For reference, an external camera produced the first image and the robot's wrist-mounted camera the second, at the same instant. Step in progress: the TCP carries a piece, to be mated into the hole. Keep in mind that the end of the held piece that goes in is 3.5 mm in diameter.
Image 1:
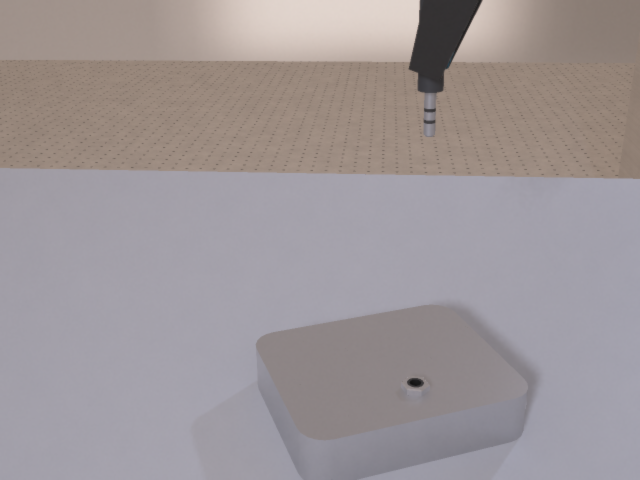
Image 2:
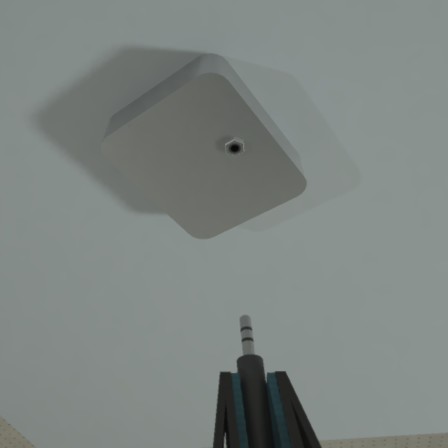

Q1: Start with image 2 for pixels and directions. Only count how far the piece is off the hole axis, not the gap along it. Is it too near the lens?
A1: Yes

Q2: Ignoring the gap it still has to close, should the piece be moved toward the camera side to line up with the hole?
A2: No

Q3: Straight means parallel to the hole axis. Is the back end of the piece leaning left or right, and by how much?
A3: Right, 2°

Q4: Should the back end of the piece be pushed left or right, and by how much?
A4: Left, 2°
